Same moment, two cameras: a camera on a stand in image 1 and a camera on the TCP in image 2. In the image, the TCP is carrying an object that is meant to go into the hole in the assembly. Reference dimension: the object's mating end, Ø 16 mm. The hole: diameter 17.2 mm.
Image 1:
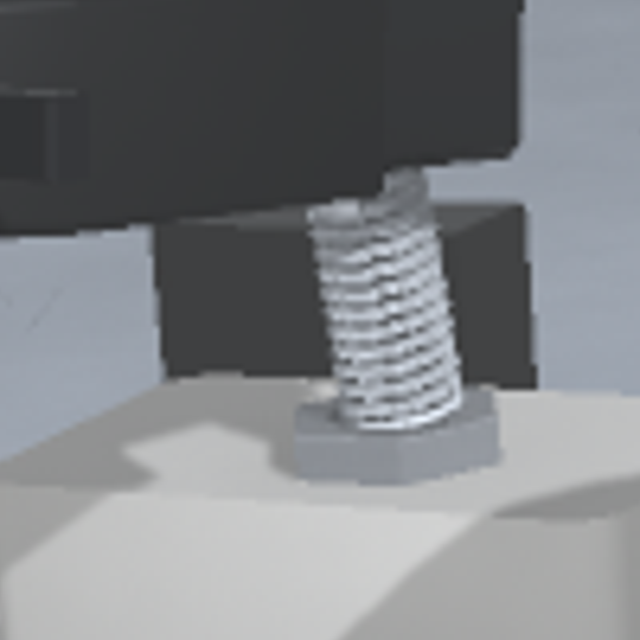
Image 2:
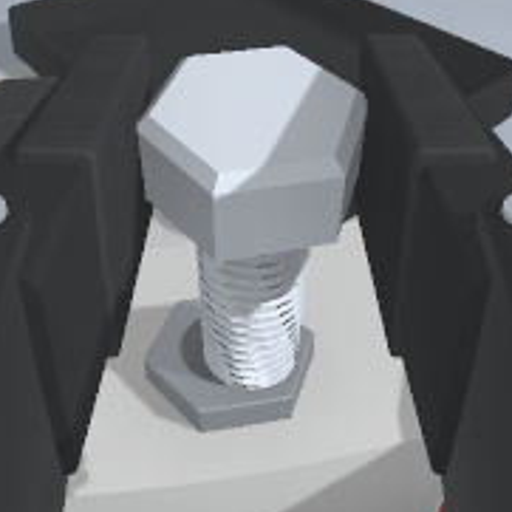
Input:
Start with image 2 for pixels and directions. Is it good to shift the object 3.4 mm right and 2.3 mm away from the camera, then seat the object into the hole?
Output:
Not yet. That move goes the wrong way. Swing the object's upper end 8° away from the camera, pivoting on its tip. Move the object 3.4 mm left and 2.3 mm away from the camera. Then slide it straight in.
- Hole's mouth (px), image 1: [394, 411]
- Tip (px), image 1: [403, 409]
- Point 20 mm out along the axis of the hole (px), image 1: [383, 256]
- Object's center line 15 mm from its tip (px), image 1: [384, 297]
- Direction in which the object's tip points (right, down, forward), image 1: [0.19, 0.88, 0.43]
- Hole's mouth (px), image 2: [230, 346]
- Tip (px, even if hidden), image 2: [250, 351]
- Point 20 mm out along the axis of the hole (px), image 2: [228, 261]
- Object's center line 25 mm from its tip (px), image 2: [252, 258]
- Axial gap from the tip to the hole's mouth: 1.1 mm
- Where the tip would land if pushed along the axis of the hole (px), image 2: [250, 356]
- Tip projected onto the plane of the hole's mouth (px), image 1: [403, 417]
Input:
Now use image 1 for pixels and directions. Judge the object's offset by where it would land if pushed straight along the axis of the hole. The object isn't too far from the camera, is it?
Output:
No, it isn't.
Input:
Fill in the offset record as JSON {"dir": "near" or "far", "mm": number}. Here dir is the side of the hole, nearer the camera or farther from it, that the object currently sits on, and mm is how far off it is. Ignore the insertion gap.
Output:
{"dir": "near", "mm": 4.0}
